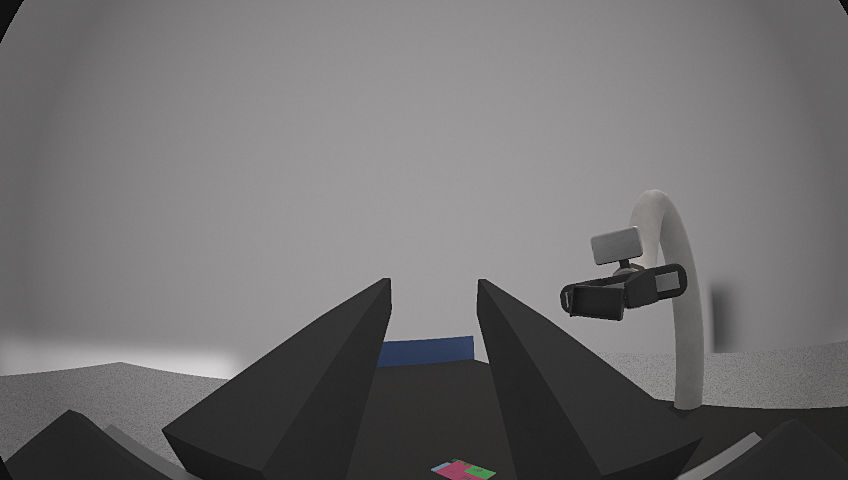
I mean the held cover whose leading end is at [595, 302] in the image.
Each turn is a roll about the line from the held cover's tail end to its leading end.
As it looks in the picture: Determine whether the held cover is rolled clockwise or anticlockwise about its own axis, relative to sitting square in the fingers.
Clockwise
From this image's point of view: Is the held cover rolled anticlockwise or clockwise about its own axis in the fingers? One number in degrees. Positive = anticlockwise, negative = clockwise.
-13.4
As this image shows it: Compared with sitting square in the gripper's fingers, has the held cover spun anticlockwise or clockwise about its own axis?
Clockwise
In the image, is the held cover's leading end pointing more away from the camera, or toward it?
Toward
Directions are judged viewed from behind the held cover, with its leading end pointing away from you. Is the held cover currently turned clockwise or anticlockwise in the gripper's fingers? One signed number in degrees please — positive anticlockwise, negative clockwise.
13.4
